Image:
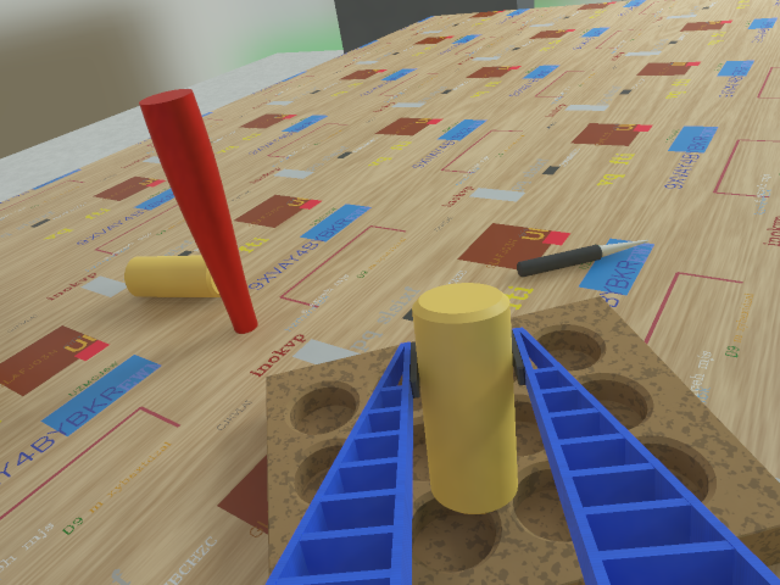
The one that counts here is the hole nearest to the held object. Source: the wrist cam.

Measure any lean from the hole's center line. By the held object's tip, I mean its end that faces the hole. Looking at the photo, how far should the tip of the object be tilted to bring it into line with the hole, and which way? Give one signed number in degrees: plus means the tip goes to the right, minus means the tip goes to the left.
3°
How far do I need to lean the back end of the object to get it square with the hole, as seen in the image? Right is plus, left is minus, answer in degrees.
-3°
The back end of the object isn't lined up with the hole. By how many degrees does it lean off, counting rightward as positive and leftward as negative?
+3°
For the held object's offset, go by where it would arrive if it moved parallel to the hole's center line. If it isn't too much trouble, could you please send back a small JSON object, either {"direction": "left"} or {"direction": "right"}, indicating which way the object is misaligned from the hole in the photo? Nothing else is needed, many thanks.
{"direction": "right"}
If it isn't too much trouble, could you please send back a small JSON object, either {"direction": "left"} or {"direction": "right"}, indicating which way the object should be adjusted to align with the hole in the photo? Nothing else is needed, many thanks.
{"direction": "left"}
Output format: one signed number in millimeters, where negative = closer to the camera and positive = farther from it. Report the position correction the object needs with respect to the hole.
-3.2
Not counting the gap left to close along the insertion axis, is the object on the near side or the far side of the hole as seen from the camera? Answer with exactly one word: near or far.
far
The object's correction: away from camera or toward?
Toward the camera.
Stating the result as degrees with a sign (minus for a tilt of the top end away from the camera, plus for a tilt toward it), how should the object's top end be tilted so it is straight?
+12°
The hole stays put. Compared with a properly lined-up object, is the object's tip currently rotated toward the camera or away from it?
The tip is rotated 12° toward the camera.
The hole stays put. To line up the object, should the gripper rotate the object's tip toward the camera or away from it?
Rotate the tip 12° away from the camera.
